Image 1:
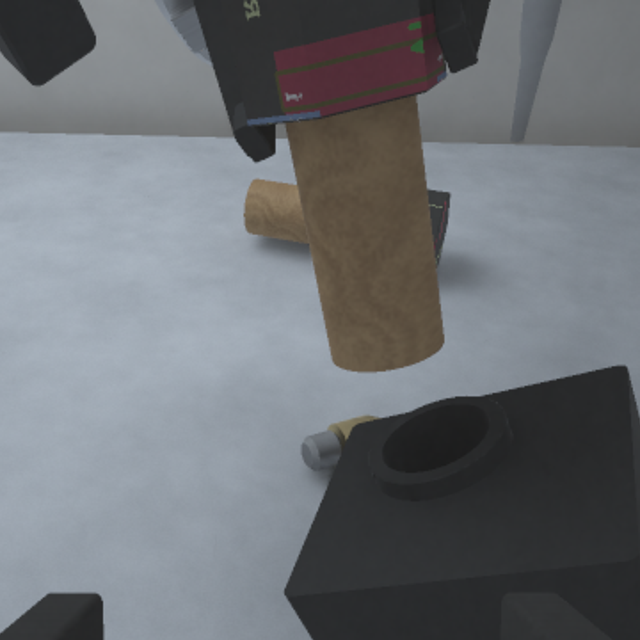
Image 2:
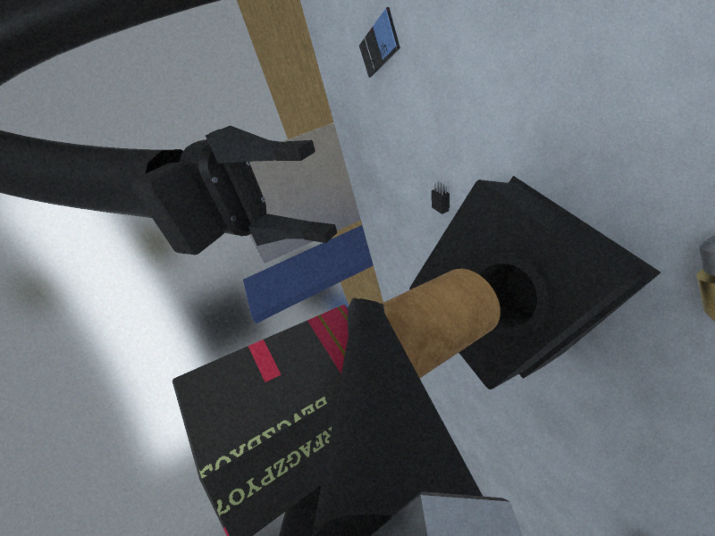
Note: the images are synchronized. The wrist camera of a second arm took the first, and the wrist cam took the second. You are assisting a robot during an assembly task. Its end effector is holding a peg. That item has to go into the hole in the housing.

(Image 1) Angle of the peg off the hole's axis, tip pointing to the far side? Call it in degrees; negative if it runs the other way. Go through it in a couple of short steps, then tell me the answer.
If it were straight, the peg would be seen about 67° from end-on
It's seen about 68° from end-on
Its rear end leans 68 - 67 = 1° to the far side, so its tip points to the near side
So: -1
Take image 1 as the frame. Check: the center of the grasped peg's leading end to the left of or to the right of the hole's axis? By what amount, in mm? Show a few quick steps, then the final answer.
Tip at [387, 348], hole at [434, 437]
Gap along the axis ≈ 32.3 mm
Pushed straight in, it lands at [425, 439]
Its miss has a component of 8.6 px left
Scale that way ≈ 3.36 px/mm
Offset = 8.6 / 3.36 = 2.6 mm
So: Left, 2.6 mm
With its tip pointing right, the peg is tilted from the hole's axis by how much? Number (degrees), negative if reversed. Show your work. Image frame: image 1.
Tip at [387, 348]
50 mm back along its center line: [357, 160]
If it were straight, that would be at [314, 176]
The difference has a component of 46.1 px right
At about 4.11 px/mm, that's 46.1 / 4.11 = 11.2 mm
Its rear end leans asin(11.2 / 50) = 13° that way, so its tip points left
So: -13
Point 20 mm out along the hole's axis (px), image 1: [411, 381]
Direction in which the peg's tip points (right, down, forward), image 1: [0.20, 0.84, 0.50]
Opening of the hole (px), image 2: [502, 295]
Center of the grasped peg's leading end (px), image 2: [467, 301]
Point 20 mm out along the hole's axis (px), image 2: [480, 301]
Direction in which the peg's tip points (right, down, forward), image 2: [0.82, -0.31, 0.48]
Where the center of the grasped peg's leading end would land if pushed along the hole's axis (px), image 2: [505, 291]
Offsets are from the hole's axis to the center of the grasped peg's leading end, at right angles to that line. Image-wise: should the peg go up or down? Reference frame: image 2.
Down
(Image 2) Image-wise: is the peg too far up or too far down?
Too far up
